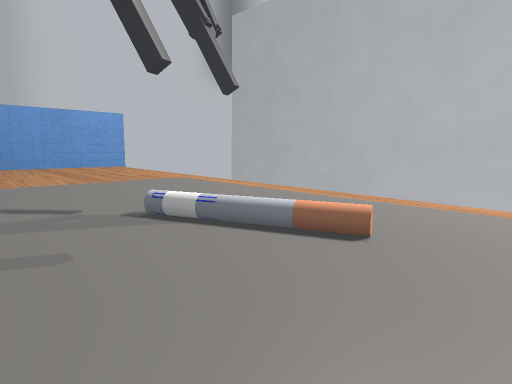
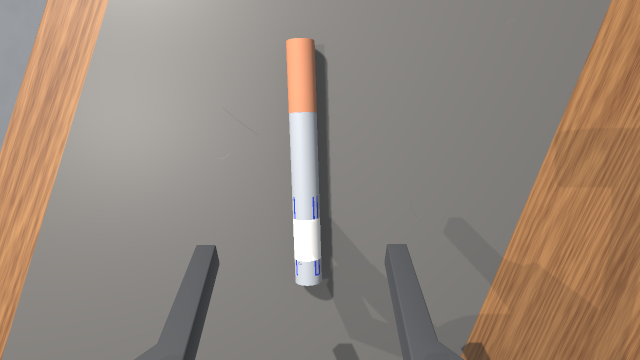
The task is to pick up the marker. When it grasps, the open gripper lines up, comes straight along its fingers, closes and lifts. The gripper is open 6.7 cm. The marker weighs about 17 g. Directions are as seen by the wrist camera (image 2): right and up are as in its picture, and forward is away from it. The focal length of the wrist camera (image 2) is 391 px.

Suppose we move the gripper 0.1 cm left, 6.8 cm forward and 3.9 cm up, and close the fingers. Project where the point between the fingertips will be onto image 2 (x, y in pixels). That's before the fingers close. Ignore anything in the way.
(306, 163)

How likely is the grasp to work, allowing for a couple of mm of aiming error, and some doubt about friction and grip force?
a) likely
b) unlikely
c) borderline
c

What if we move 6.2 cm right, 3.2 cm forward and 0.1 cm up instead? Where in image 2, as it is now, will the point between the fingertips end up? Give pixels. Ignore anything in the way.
(434, 240)

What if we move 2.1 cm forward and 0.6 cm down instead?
(304, 258)

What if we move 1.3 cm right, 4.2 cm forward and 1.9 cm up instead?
(330, 201)

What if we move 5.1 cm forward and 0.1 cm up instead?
(306, 234)

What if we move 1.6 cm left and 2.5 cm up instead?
(260, 190)

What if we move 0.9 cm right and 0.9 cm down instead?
(324, 276)

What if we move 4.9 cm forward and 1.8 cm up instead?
(306, 202)

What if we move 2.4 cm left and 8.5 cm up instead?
(242, 40)
